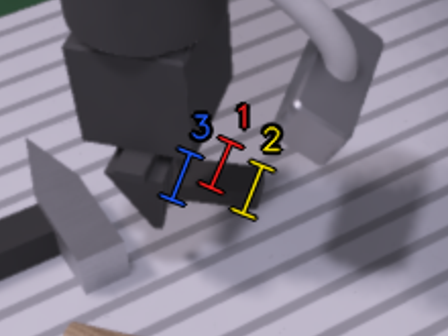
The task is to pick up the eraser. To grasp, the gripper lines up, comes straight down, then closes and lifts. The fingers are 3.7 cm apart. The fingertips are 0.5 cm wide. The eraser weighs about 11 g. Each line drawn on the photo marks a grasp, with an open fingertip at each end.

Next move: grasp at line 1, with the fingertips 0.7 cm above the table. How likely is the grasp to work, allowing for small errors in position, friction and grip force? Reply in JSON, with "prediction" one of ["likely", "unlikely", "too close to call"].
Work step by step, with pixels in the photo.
Open fingertips: (211, 187) and (230, 142)
Way in: a finger hits the eraser at (204, 185).
Answer: {"prediction": "unlikely"}
